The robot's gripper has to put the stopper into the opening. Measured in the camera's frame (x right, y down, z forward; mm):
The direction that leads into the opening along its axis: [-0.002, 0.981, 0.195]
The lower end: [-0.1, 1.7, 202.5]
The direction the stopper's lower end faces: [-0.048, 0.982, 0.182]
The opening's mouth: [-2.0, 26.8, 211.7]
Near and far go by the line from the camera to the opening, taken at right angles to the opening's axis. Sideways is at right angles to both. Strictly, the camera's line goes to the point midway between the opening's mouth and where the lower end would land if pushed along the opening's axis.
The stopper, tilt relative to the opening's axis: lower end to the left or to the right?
left

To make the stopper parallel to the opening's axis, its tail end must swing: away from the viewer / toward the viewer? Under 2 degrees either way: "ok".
ok

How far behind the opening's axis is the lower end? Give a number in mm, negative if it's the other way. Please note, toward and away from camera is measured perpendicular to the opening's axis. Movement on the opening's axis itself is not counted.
-4

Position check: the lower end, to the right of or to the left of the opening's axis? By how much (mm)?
right, 2 mm
